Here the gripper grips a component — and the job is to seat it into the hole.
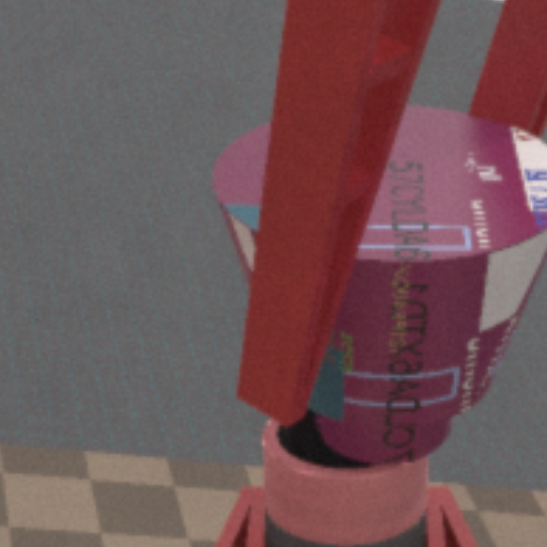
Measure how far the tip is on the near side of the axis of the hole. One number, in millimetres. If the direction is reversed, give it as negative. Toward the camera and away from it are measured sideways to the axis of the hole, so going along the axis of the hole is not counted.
-0.4

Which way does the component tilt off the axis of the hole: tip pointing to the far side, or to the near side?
Far side

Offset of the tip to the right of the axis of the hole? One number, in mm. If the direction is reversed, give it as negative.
4.6

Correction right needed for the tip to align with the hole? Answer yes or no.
No

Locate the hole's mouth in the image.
(345, 432)

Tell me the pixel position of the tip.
(383, 426)

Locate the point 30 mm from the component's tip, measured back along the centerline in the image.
(391, 202)

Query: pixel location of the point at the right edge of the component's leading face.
(448, 427)

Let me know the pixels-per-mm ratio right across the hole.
8.2

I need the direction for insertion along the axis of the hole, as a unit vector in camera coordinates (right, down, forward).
[0.00, 0.87, 0.49]

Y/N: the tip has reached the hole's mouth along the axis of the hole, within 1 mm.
Yes

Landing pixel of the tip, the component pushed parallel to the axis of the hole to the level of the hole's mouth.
(383, 431)

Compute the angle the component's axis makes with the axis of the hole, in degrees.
5°
